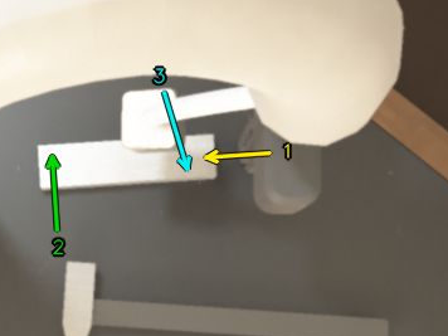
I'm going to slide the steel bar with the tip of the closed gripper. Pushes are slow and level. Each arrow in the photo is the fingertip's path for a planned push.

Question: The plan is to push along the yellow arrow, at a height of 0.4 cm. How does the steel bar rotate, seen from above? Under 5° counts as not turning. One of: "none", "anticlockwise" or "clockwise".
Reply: none
